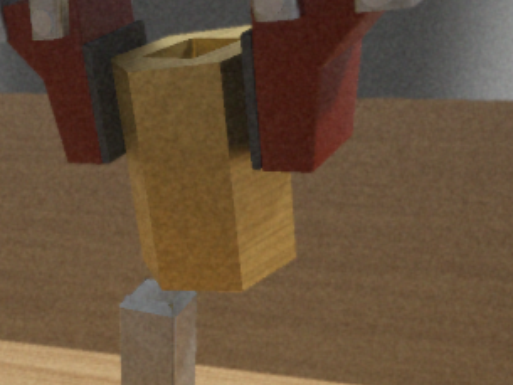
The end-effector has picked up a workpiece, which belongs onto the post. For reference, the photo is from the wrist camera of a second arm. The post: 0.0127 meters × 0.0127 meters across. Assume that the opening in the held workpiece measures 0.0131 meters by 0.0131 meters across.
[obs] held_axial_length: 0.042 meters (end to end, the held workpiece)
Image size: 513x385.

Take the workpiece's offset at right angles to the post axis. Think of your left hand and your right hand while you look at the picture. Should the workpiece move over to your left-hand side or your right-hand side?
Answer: It should move over to the left-hand side.
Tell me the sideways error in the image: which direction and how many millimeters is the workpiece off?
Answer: Right, 11.6 mm
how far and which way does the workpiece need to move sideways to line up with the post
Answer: 11.6 mm left
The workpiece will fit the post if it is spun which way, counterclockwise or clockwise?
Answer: counterclockwise
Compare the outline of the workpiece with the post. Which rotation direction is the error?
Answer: Clockwise
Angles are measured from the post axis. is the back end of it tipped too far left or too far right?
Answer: left
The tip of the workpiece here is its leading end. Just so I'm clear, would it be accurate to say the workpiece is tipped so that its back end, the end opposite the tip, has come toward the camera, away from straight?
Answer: Yes
